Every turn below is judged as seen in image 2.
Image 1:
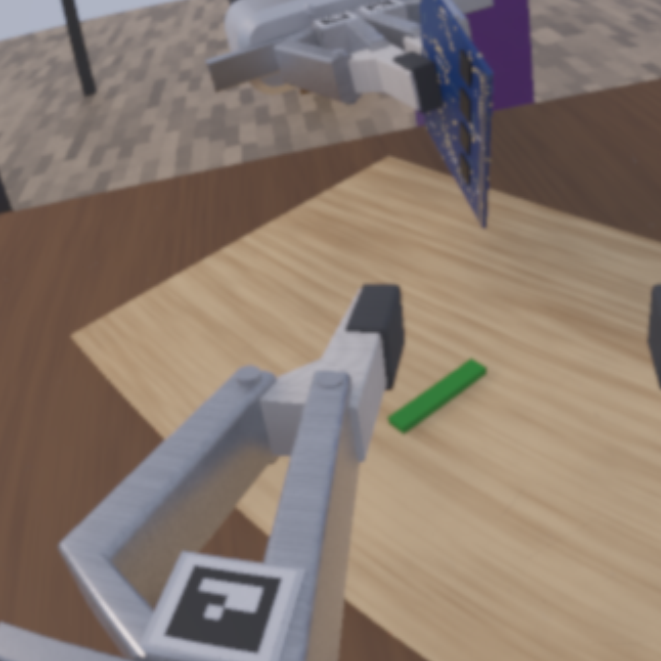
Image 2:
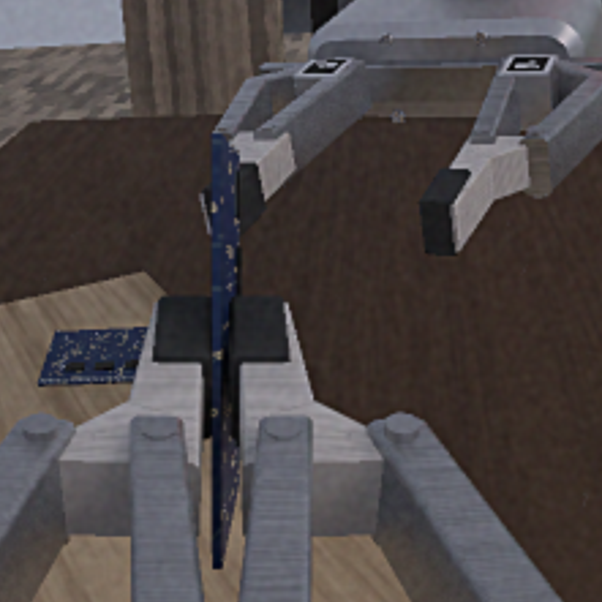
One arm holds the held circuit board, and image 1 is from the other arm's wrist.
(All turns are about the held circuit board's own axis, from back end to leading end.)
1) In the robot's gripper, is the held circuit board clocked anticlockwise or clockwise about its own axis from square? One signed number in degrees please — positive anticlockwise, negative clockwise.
0
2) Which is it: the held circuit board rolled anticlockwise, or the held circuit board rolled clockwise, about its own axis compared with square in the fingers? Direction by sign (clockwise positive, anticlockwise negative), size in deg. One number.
0
